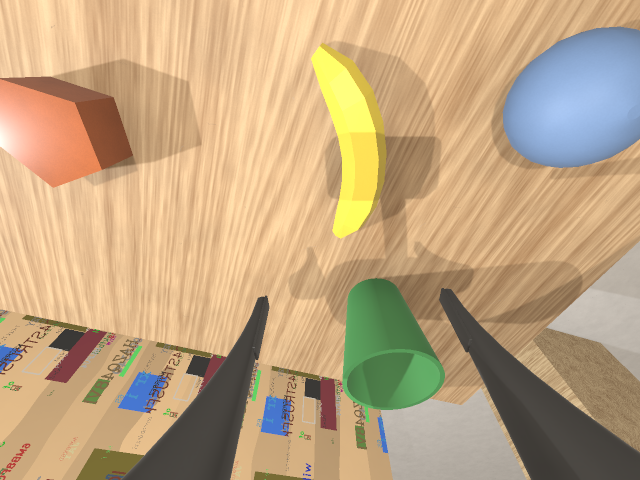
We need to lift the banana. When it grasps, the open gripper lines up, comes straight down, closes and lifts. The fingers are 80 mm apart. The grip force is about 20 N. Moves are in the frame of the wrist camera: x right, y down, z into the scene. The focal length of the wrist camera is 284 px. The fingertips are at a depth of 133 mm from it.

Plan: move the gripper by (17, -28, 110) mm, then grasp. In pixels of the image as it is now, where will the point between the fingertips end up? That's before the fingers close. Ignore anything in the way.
(358, 239)

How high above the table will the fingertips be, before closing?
9 mm

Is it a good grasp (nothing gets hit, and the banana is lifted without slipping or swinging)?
No.
